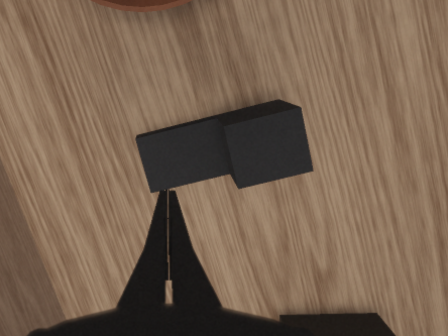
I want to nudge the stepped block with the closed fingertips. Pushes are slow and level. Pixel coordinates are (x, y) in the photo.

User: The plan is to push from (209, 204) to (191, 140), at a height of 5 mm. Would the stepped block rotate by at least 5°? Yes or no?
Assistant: Yes
